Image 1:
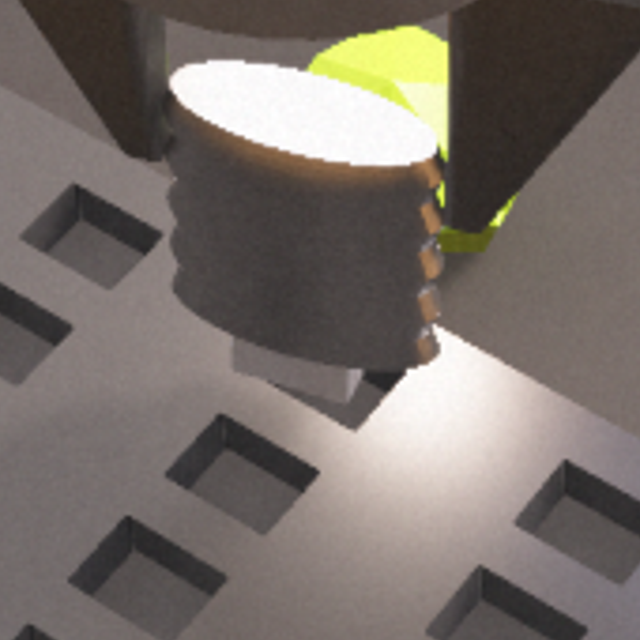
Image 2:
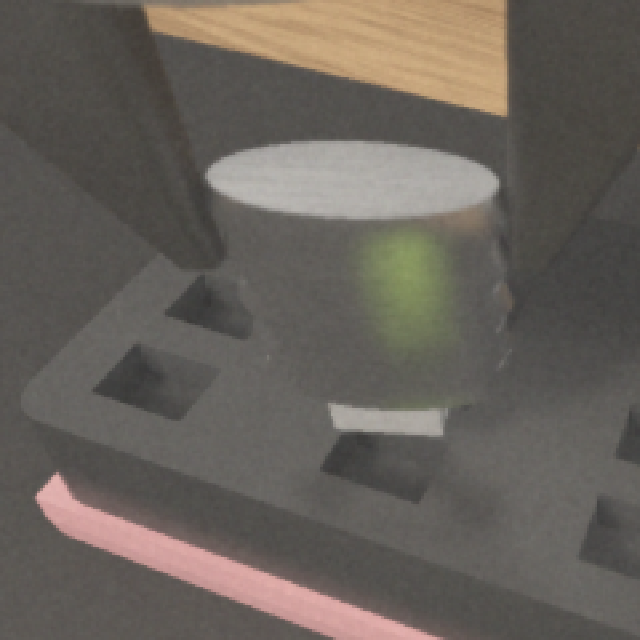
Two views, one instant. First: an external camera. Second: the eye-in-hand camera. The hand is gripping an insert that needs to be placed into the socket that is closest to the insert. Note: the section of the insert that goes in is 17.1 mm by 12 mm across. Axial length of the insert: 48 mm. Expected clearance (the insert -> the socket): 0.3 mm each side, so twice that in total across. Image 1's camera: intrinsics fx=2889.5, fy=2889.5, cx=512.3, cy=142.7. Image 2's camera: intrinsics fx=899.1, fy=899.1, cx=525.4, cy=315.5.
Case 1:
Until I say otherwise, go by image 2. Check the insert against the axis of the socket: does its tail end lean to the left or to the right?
left
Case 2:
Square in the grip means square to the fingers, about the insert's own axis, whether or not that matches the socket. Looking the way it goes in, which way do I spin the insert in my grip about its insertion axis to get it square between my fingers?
Counterclockwise
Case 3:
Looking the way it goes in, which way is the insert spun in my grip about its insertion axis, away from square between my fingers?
Clockwise
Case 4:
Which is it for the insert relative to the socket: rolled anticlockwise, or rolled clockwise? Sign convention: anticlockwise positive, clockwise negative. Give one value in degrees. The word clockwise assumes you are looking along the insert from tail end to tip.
+16
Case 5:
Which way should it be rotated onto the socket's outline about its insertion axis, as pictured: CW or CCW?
CW
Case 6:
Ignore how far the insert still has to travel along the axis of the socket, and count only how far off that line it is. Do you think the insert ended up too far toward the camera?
No
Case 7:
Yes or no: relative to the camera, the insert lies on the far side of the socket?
Yes
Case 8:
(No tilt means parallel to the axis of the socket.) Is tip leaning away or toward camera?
away
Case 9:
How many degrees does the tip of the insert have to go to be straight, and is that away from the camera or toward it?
4°, toward the camera
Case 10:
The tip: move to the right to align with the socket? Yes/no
no
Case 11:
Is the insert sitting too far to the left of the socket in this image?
No
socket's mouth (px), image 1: (331, 372)
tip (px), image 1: (305, 357)
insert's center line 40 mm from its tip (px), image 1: (303, 154)
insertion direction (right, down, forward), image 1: [0.02, 0.65, 0.76]
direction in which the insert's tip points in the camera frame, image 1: [-0.04, 0.70, 0.71]
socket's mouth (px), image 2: (385, 456)
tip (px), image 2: (395, 402)
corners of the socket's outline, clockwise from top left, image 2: (354, 412), (450, 444), (418, 504), (318, 470)
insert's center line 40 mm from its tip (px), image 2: (361, 223)
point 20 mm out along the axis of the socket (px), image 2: (376, 376)
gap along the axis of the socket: 8.7 mm
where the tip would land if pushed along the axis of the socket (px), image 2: (398, 436)
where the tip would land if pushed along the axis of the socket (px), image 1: (310, 394)
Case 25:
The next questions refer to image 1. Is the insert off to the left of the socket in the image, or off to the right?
It's off to the left.
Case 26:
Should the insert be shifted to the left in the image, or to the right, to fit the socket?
It should be shifted to the right.
